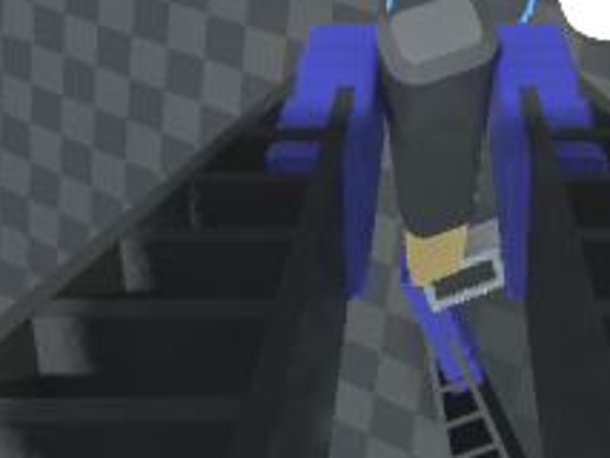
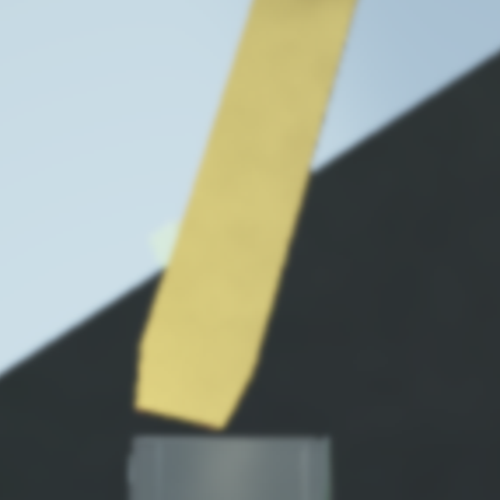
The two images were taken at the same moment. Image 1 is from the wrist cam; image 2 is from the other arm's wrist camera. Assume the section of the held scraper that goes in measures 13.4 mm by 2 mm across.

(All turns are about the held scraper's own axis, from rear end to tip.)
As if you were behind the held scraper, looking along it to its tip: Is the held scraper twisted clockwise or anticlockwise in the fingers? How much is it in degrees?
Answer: anticlockwise, 19 deg
